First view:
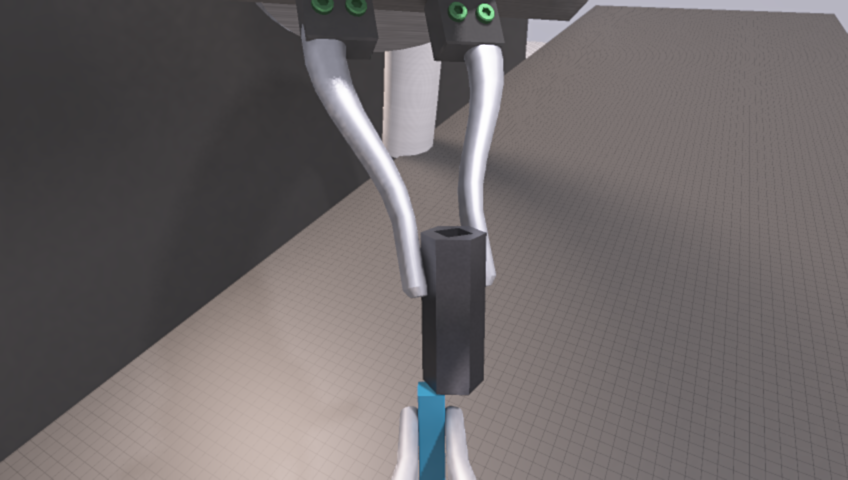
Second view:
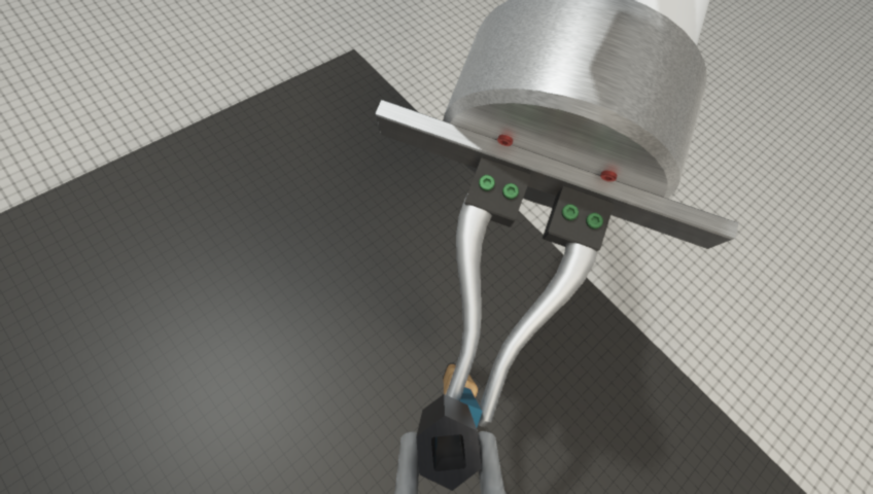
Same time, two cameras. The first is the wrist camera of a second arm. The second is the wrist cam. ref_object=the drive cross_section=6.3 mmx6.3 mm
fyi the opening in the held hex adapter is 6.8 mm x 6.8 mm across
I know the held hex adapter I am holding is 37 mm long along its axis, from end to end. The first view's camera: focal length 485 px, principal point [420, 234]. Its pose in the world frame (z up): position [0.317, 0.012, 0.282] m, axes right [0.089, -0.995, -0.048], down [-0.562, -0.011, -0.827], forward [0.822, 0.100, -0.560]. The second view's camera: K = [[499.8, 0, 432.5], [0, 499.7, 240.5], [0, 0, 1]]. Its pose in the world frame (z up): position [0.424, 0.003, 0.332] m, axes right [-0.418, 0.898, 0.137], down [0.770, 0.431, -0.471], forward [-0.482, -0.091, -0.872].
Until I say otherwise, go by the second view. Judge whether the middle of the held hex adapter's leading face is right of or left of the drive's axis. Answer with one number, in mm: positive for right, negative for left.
-6.1

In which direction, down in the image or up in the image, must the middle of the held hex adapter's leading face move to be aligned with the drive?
Up

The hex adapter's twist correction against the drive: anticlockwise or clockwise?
The twist correction is clockwise.

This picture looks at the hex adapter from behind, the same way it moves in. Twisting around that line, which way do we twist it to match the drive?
Clockwise.
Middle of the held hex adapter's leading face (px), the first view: [453, 380]
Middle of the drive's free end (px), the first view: [431, 388]
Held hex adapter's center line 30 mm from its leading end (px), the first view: [453, 262]
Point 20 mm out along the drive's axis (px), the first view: [430, 309]
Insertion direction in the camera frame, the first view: [0.01, 0.97, 0.24]
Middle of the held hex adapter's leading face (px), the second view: [446, 421]
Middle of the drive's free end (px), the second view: [468, 417]
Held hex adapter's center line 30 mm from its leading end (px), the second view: [448, 445]
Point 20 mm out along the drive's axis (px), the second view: [472, 431]
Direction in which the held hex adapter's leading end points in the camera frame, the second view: [0.02, 0.18, 0.98]
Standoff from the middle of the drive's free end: 0.2 mm
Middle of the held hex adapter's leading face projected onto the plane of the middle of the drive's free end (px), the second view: [446, 420]
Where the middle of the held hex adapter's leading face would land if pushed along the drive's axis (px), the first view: [453, 381]

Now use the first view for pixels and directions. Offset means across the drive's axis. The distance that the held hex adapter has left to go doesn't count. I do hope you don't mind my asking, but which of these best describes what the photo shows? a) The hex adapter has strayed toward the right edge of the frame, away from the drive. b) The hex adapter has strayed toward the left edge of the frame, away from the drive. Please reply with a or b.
a

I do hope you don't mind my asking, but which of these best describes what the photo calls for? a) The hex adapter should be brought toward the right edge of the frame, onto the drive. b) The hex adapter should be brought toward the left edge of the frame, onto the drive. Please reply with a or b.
b
